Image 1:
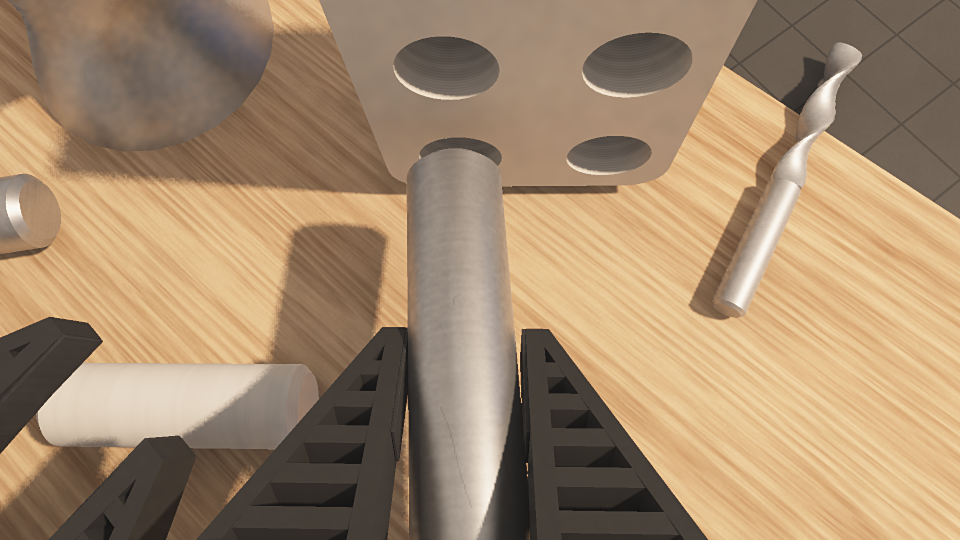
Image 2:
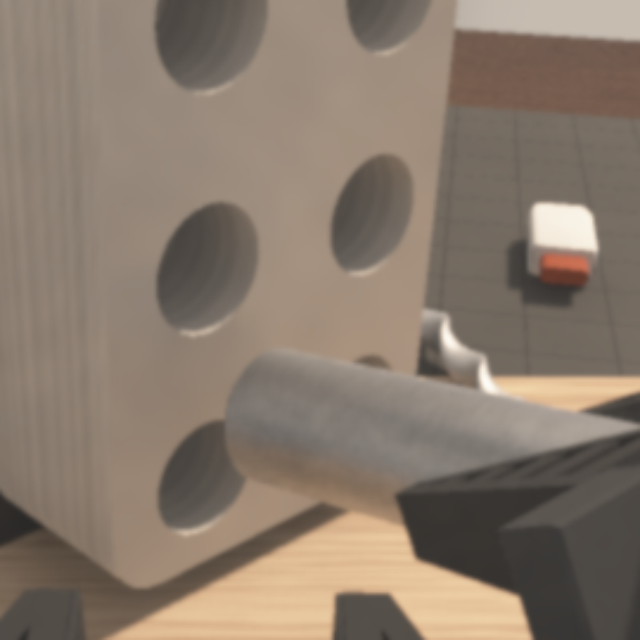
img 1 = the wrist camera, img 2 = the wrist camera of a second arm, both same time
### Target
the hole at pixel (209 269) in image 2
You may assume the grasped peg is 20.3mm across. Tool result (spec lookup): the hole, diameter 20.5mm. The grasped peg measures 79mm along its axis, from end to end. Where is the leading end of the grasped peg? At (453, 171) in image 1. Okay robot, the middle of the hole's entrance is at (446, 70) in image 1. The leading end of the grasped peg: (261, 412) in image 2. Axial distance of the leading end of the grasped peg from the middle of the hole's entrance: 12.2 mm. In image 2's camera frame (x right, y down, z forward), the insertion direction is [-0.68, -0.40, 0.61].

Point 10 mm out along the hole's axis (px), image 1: (445, 116)
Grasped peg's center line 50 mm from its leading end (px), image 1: (464, 398)
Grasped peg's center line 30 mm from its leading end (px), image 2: (425, 455)
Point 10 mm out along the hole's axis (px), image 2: (255, 290)
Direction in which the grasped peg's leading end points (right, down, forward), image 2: [-0.73, -0.23, 0.64]
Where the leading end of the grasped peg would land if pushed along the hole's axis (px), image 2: (207, 383)
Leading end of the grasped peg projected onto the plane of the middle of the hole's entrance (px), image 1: (454, 121)
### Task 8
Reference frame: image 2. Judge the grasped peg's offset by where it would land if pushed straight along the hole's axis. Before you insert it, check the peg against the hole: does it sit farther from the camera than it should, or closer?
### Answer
Farther
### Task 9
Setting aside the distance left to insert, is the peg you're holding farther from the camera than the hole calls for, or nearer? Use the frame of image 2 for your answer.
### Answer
Farther
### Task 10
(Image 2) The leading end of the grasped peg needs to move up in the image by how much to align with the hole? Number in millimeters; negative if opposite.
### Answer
+15.6
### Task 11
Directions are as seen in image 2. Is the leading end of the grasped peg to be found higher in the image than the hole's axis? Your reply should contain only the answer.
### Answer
No
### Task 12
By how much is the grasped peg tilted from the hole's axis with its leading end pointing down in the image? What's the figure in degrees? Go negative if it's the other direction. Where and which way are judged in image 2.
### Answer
+10
